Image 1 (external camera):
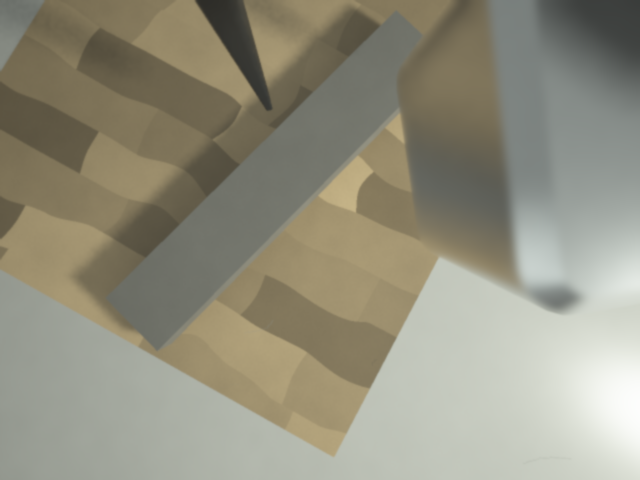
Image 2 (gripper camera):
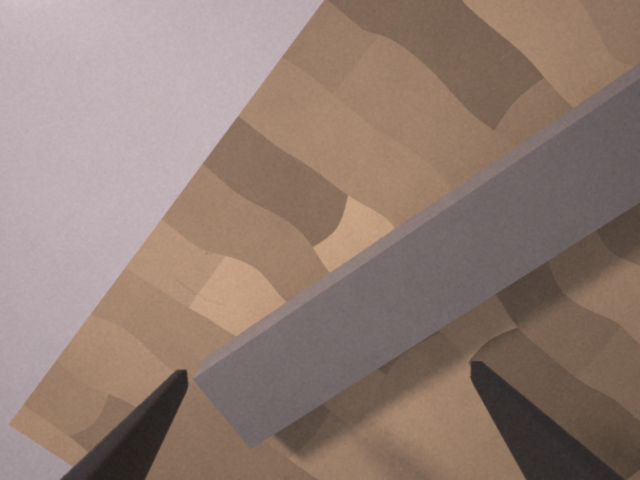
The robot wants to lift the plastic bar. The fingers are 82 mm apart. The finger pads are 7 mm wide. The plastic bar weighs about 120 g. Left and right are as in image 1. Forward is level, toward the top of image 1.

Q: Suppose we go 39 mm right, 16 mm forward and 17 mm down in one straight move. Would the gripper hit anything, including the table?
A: No
